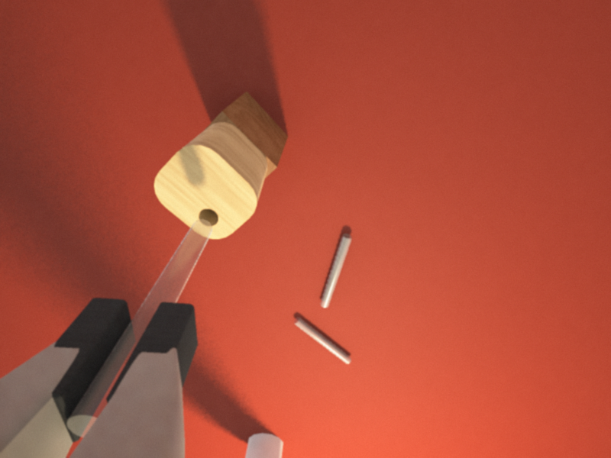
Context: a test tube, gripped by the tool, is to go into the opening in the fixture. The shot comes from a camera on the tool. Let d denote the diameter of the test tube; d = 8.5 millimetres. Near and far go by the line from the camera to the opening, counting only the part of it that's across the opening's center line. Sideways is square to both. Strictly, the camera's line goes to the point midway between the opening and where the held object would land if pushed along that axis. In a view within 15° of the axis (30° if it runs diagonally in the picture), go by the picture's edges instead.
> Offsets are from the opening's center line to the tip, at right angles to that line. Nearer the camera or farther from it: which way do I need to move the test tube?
Farther from it.
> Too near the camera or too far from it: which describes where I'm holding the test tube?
Too near the camera.
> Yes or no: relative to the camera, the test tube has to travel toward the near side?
No
